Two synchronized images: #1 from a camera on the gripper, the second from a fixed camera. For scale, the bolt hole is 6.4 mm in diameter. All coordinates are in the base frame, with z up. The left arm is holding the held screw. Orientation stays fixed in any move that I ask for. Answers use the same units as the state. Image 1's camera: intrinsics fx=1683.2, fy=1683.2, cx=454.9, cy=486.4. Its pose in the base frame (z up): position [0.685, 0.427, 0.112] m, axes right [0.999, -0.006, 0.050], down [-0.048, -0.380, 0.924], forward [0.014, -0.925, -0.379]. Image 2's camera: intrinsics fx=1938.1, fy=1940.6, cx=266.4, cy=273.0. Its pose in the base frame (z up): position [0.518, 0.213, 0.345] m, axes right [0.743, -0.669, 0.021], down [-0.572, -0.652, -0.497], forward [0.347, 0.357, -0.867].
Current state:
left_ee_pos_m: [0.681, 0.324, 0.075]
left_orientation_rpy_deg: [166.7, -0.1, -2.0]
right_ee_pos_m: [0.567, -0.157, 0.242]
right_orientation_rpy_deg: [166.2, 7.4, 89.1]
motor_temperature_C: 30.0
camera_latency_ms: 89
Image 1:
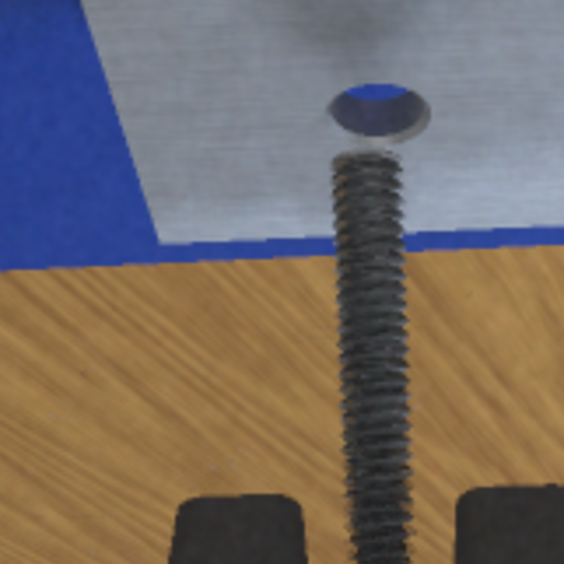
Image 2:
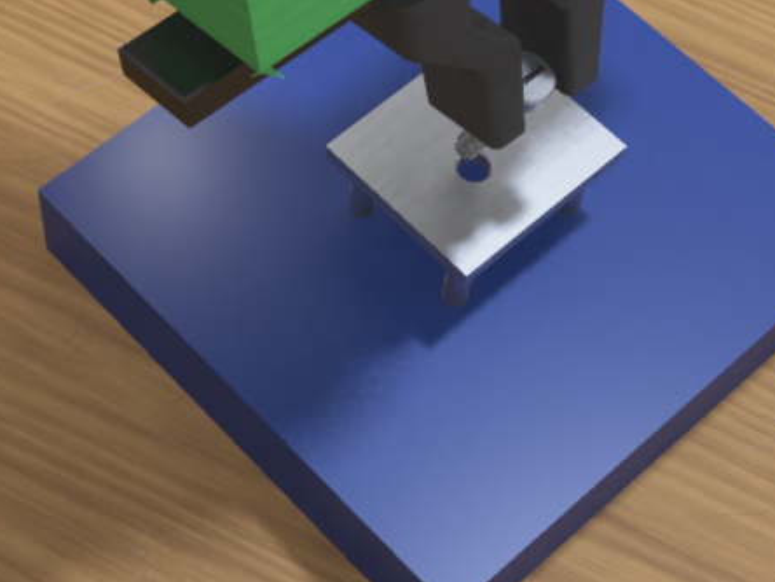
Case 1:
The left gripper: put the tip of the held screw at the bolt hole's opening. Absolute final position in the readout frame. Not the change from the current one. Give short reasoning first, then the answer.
Now at [0.681, 0.324, 0.075]
Move by [0.001, -0.002, -0.005]
x: 0.681 + 0.001 = 0.682
y: 0.324 - 0.002 = 0.322
z: 0.075 - 0.005 = 0.070
=> [0.682, 0.322, 0.070]
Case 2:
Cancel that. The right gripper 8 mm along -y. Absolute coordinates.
[0.567, -0.165, 0.242]
